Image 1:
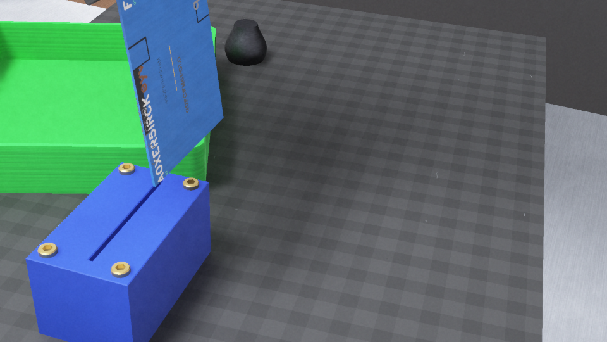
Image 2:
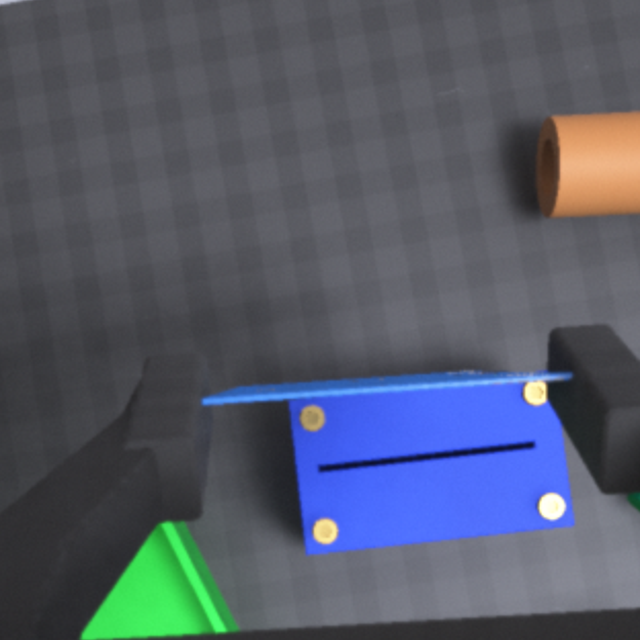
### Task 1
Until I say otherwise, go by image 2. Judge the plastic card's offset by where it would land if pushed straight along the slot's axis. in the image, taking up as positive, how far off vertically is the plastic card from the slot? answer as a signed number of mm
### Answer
+16.7 mm

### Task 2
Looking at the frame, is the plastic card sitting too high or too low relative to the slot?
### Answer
Too high

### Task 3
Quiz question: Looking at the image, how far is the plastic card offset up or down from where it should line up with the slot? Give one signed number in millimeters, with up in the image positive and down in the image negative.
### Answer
+16.7 mm

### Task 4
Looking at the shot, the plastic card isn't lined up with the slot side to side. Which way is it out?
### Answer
Left

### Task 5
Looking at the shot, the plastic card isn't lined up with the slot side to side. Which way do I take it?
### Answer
Right

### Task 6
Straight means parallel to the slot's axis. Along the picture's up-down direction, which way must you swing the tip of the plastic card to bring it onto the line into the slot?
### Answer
Downward

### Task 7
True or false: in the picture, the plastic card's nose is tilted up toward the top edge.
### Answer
True

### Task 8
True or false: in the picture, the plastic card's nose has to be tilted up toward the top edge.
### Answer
False

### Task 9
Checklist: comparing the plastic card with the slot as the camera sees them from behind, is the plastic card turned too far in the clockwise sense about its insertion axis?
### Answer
Yes
